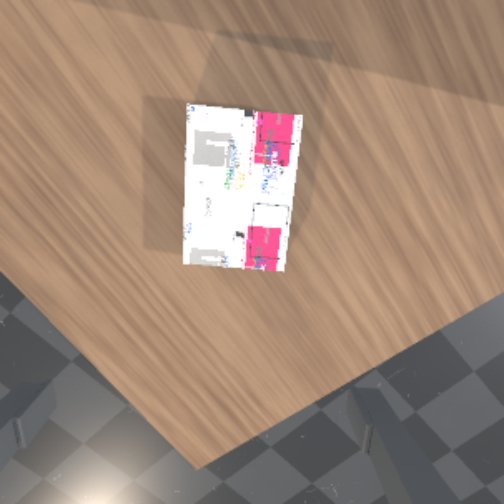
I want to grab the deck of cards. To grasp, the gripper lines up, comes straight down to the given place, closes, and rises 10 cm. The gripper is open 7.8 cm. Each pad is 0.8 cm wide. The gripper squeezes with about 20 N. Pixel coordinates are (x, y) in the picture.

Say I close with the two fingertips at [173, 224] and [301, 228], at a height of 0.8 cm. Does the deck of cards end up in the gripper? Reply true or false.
true
